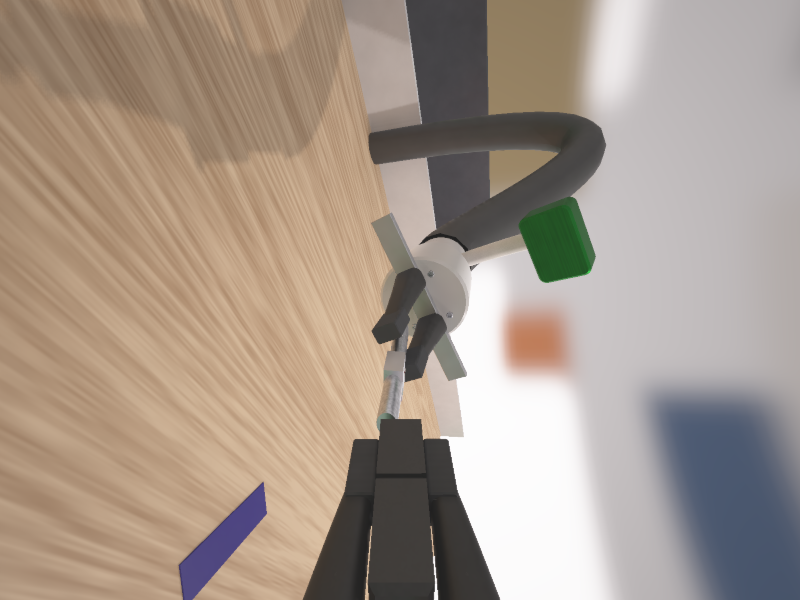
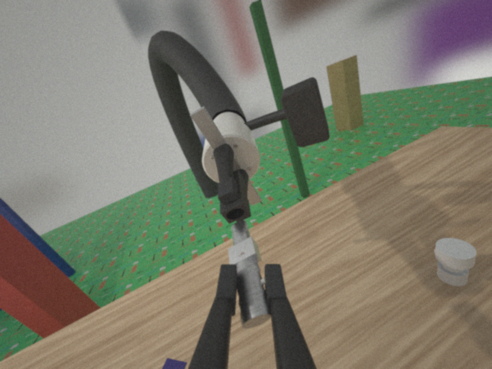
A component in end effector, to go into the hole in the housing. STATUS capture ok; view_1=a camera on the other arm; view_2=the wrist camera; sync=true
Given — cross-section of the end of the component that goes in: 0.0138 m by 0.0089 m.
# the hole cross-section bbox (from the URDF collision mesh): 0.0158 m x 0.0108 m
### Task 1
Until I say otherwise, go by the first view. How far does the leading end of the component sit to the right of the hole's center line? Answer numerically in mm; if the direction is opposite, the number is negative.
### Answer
-5.8

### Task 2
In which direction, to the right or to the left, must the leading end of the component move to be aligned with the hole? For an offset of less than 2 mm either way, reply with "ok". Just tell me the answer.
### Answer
Right

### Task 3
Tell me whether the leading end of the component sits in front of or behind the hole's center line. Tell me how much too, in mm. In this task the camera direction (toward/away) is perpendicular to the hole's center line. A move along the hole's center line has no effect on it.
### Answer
0.4 mm behind

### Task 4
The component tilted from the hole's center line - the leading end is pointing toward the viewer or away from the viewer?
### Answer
Away

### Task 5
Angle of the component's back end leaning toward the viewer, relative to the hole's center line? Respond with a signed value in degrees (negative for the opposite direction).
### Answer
+6

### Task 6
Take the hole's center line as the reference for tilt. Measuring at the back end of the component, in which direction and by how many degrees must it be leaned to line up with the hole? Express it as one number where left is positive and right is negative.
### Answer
+5°

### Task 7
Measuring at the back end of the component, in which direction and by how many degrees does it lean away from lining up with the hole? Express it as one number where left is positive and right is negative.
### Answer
-5°

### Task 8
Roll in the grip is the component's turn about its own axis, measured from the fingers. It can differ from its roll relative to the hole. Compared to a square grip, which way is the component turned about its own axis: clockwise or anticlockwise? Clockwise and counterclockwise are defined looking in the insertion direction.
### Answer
Anticlockwise
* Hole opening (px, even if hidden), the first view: (401, 438)
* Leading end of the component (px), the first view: (386, 424)
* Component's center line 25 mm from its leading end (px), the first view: (393, 382)
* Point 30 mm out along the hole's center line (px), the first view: (400, 389)
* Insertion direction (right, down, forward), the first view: [0.00, 0.37, -0.93]
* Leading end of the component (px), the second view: (239, 225)
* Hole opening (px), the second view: (235, 214)
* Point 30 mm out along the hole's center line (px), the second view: (237, 245)
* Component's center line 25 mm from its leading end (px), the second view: (243, 249)
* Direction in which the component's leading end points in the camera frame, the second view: [-0.15, -0.47, 0.87]
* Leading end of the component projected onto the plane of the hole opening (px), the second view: (238, 218)
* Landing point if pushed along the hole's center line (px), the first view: (385, 439)

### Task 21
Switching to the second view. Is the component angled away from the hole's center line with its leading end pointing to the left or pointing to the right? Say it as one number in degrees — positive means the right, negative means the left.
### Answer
-3
